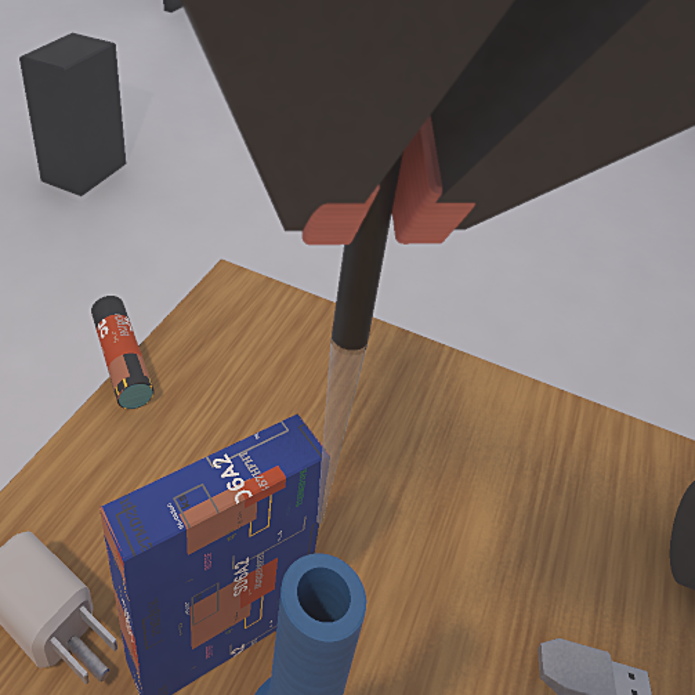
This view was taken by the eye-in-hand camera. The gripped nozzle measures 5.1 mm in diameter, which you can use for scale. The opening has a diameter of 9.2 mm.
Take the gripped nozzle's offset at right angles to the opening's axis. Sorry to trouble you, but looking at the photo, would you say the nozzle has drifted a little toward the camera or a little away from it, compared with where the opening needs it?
away

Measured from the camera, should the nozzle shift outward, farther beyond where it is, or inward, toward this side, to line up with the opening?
Inward

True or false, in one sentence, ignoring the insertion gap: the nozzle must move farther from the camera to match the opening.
False, it must not move farther from the camera.

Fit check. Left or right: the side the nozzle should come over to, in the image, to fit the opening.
Right
